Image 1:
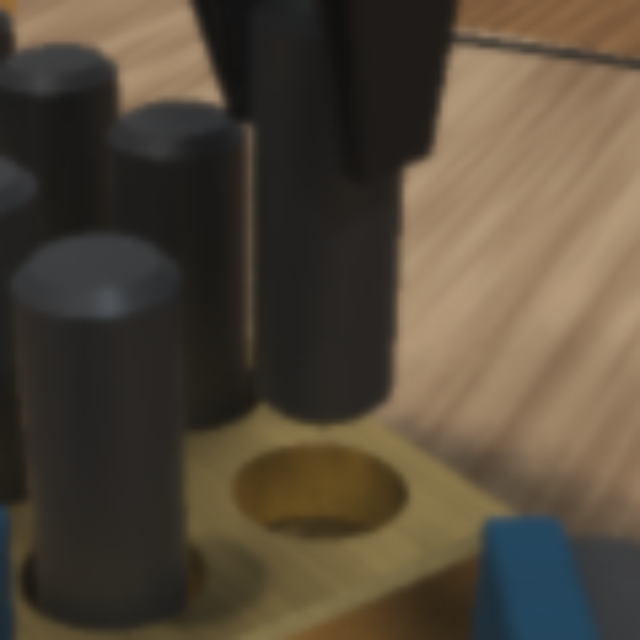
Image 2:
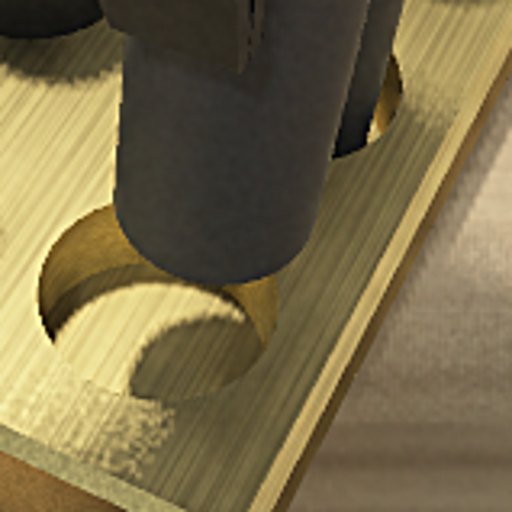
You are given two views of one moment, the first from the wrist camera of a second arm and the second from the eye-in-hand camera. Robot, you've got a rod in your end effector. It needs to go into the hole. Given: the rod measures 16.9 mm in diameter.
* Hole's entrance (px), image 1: (319, 490)
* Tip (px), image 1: (321, 397)
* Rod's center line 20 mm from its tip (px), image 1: (325, 243)
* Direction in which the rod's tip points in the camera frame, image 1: [0.00, 0.79, 0.62]
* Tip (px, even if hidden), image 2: (213, 213)
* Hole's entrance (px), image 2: (159, 295)
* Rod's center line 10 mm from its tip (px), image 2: (225, 140)
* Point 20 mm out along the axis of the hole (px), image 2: (177, 157)
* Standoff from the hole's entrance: 10.2 mm
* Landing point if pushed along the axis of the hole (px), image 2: (202, 279)
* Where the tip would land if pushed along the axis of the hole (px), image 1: (319, 471)
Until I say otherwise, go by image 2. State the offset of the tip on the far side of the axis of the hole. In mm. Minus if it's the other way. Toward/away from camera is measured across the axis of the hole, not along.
+2.3
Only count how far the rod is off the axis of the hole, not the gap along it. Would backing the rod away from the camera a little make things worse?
Yes
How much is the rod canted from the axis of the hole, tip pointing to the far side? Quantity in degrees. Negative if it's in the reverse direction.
0
